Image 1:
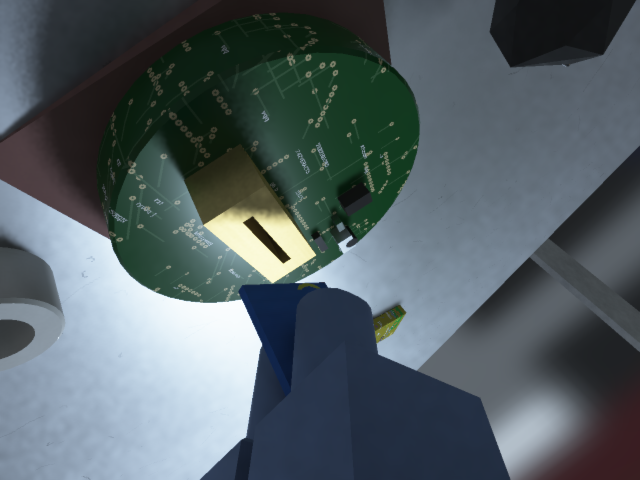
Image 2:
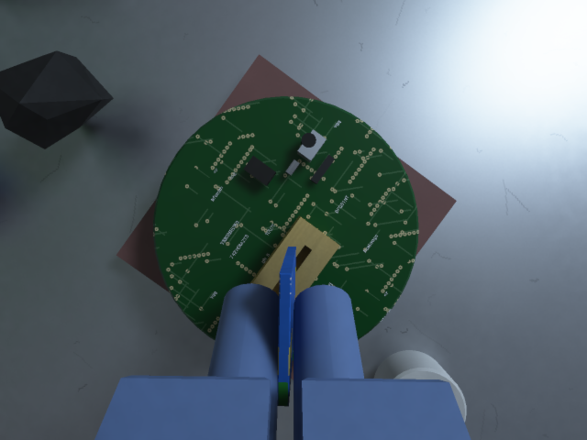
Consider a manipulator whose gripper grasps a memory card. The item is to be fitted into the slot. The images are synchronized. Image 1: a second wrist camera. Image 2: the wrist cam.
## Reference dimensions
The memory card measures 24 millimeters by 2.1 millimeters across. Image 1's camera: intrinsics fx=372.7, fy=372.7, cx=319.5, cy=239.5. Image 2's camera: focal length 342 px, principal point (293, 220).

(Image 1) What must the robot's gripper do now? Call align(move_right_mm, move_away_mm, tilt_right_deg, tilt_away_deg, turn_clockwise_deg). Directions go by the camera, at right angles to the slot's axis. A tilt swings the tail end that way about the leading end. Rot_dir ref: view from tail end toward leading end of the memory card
align(1.6, -1.2, -1, 3, 35)

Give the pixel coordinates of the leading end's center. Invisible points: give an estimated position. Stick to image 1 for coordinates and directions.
(285, 285)

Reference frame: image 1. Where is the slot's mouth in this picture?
(269, 242)

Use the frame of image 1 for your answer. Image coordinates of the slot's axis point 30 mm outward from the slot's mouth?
(329, 351)

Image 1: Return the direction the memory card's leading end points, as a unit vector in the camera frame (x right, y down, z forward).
[-0.47, -0.70, 0.54]

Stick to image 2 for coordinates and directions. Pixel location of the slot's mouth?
(284, 280)

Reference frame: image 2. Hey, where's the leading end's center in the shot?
(291, 290)

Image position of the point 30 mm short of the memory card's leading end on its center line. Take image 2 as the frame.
(284, 336)

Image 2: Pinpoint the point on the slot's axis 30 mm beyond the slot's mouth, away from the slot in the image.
(282, 310)

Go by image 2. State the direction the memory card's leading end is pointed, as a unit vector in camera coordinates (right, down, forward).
[0.03, -0.07, 1.00]

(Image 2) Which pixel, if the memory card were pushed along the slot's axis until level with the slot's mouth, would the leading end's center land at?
(291, 281)

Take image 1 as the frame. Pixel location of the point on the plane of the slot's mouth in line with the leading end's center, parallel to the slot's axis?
(265, 248)
